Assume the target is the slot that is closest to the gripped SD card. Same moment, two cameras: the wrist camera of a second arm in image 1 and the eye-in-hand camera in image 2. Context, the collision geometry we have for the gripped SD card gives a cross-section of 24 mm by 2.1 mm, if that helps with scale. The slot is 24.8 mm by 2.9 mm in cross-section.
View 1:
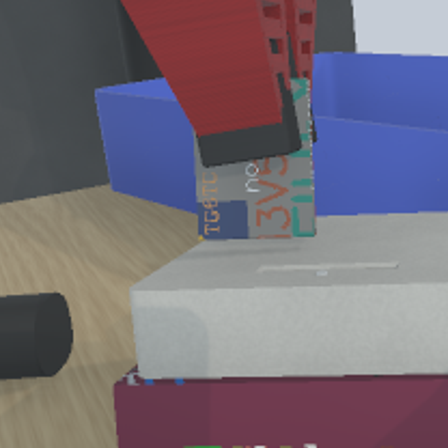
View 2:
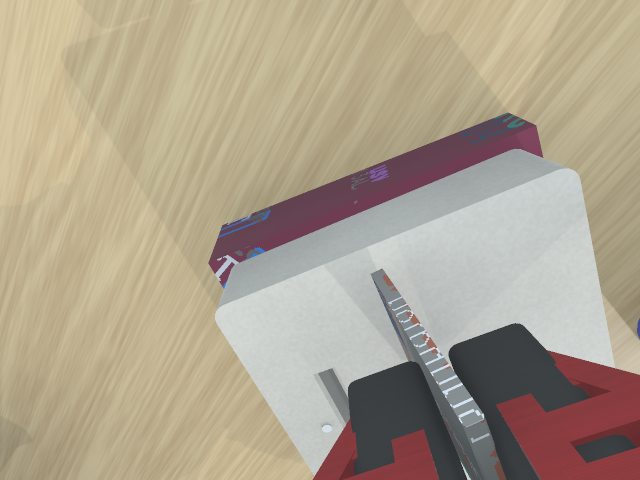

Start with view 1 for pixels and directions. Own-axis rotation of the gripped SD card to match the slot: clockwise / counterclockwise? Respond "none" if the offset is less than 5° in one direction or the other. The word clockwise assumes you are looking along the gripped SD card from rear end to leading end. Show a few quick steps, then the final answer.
Across its leading end, its midline runs from (200, 240) to (315, 236)
Matched to the slot, that would run from (200, 240) to (315, 236)
So it's rolled about 0°
Final answer: none
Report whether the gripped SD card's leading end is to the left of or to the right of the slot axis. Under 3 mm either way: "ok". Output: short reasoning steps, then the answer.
Leading end at (257, 238), slot at (327, 267)
Gap along the axis ≈ 2.4 mm
Pushed straight in, it lands at (258, 249)
Its miss has a component of 67.1 px left
Scale that way ≈ 5.22 px/mm
Offset = 67.1 / 5.22 = 12.9 mm
Final answer: left
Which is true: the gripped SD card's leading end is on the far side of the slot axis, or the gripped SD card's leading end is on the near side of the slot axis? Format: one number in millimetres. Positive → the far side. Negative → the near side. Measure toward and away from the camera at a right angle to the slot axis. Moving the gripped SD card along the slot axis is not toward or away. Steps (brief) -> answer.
View 1: leading end at (257, 238), slot at (327, 267)
View 2: leading end at (400, 328), slot at (350, 418)
Let g be the gap along the axis, d the offset away from view 1's camera, and s the offset to the right in view 1
s ≈ -12.8 mm
In view 1 it looks 7.1 mm out along the axis: 0.97 g + 0.24 d + 0.01 s = 7.1
In view 2 it looks 10.4 mm across the axis (right is positive): 0.85 d + 0.53 s = 10.4
Solving: g = 2.4 mm, d = 20.2 mm
Final answer: 20.2
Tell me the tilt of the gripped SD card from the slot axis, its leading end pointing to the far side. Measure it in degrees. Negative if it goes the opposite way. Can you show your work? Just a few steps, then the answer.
If it were straight, the gripped SD card would be seen about 78° from end-on
It's seen about 85° from end-on
Its rear end leans 85 - 78 = 7° to the far side, so its leading end points to the near side
Final answer: -7
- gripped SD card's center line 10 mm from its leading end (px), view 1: (255, 189)
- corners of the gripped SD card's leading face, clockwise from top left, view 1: (198, 240), (202, 239), (316, 235), (314, 236)
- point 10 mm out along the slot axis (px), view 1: (323, 213)
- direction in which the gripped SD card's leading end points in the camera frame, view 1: [0.04, 1.00, 0.04]
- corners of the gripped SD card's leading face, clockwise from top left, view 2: (370, 273), (382, 267), (427, 376), (416, 381)
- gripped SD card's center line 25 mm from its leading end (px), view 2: (471, 446)
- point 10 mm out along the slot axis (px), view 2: (355, 464)
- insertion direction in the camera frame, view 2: [-0.03, -0.39, 0.92]
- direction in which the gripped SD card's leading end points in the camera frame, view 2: [-0.14, -0.34, 0.93]
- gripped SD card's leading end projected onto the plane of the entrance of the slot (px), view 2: (397, 320)
